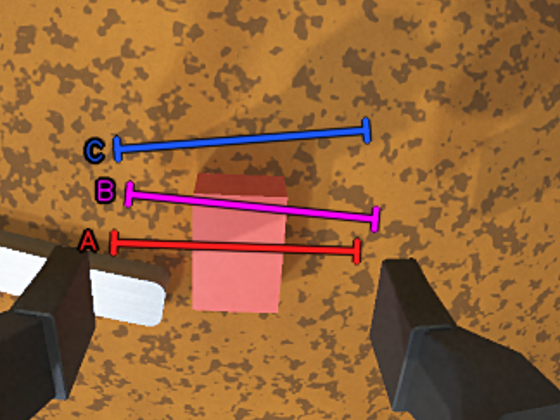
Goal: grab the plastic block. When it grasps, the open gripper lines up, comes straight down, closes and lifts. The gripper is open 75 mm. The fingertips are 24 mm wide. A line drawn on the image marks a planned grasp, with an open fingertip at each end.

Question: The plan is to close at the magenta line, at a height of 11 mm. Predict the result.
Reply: It's held firmly, and lifts cleanly.
